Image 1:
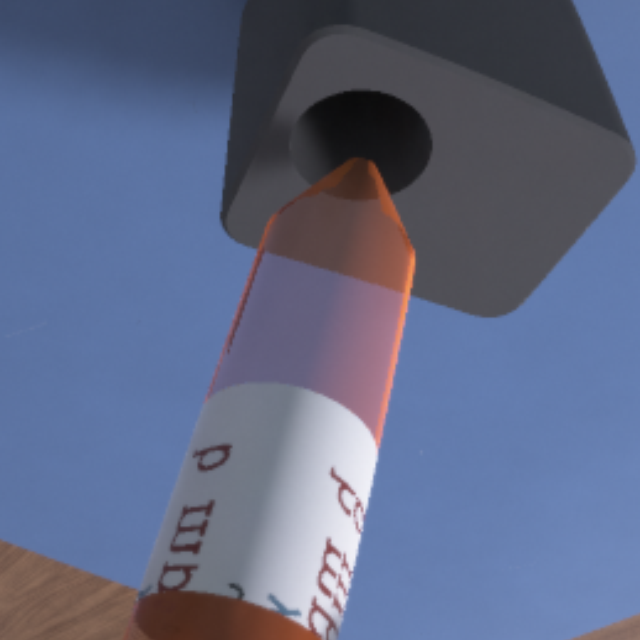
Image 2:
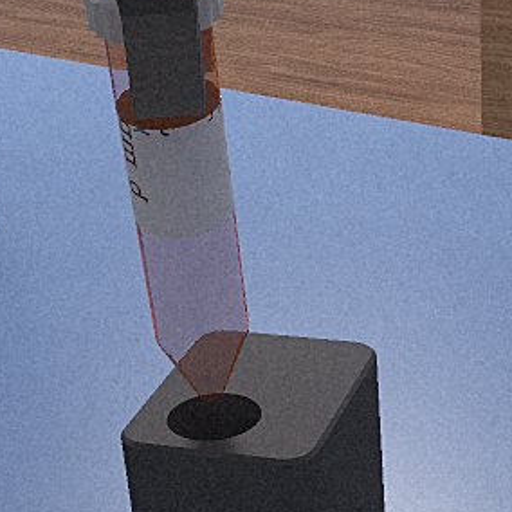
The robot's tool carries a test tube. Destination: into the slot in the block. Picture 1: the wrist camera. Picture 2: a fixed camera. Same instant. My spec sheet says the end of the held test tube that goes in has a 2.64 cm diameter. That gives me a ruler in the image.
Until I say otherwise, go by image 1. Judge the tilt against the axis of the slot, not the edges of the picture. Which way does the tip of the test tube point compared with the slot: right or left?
Right
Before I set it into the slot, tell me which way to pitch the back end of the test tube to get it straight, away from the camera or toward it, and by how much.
Away from the camera by 2°
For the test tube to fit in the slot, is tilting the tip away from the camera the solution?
No
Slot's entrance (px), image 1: (360, 147)
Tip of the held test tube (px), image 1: (360, 171)
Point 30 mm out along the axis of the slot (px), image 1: (366, 253)
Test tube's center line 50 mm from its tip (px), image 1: (306, 368)
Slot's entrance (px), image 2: (214, 416)
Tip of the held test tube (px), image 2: (211, 394)
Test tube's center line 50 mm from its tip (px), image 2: (190, 252)
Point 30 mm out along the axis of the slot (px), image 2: (203, 324)
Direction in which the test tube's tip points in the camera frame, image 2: [0.09, 0.73, 0.67]
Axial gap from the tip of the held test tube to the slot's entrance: 7.5 mm
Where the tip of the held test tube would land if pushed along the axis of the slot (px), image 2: (214, 416)
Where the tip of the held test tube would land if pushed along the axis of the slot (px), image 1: (359, 147)
